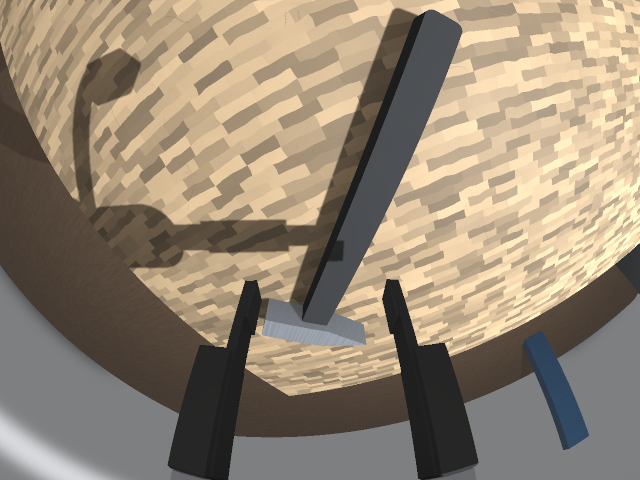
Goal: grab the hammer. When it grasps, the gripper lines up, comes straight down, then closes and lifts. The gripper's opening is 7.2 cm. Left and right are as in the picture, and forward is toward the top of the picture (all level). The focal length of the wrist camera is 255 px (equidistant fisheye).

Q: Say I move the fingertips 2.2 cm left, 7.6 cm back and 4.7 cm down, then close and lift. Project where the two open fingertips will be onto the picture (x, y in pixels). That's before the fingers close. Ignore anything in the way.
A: (258, 309) and (336, 310)

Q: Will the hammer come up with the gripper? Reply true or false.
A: true

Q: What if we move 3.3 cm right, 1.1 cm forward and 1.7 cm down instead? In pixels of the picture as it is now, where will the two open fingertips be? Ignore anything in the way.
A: (317, 257) and (431, 254)

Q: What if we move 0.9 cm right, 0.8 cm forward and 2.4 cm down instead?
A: (277, 254) and (391, 253)

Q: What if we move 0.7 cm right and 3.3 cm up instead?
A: (261, 339) and (408, 335)

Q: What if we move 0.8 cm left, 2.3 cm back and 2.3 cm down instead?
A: (259, 288) and (360, 288)

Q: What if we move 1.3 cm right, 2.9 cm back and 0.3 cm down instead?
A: (287, 316) and (394, 314)

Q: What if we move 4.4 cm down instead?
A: (270, 244) and (372, 243)

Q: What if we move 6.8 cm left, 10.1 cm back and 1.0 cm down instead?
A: (210, 352) and (285, 358)

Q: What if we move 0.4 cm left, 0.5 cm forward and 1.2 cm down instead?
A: (255, 269) and (375, 268)
